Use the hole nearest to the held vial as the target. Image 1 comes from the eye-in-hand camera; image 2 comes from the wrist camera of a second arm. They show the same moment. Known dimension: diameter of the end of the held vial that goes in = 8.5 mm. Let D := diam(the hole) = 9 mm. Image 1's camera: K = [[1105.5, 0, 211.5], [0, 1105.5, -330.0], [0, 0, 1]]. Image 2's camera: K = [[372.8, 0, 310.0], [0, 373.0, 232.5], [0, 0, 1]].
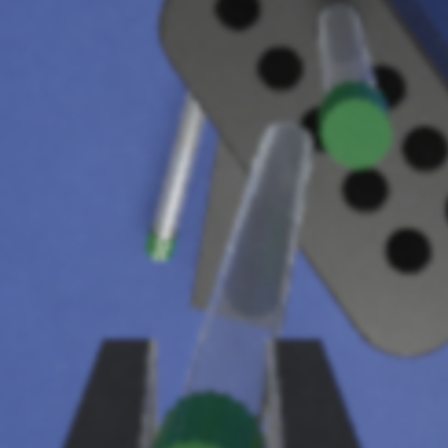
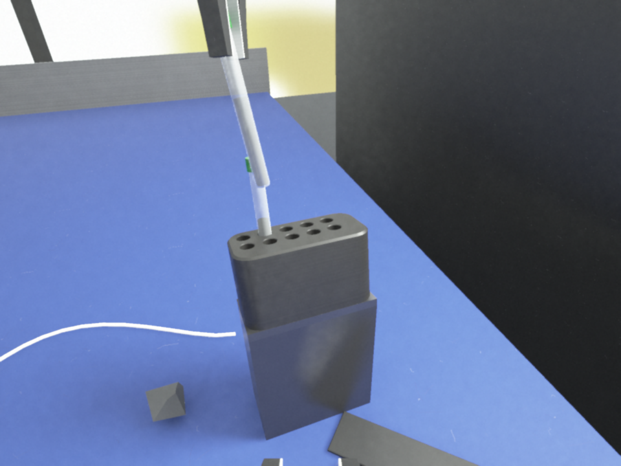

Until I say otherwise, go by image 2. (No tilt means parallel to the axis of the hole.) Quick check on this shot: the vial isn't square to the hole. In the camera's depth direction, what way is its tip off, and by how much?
Away from the camera, 2.6°
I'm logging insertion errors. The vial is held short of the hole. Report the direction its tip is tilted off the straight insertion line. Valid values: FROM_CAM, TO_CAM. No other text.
FROM_CAM
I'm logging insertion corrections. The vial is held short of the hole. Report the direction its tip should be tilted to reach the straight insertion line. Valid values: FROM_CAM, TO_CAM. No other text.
TO_CAM
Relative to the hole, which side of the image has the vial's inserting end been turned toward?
Right
